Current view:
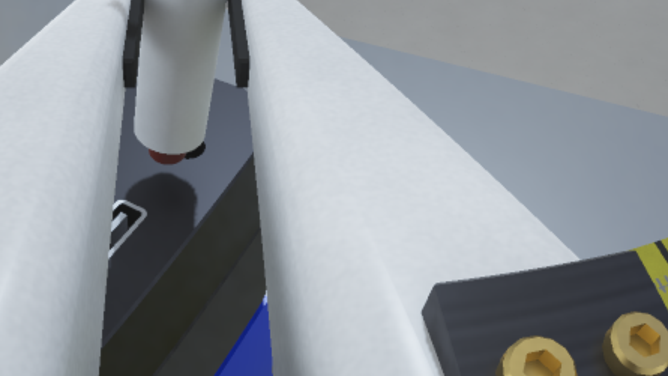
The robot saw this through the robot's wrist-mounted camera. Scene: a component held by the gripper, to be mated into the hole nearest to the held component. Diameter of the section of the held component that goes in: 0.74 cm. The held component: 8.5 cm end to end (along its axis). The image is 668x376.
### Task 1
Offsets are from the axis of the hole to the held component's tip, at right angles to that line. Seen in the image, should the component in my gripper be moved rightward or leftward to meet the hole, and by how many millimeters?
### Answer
Rightward, 4 mm
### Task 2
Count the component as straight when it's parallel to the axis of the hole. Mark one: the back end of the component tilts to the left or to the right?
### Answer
right
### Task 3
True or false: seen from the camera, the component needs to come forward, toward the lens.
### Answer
False
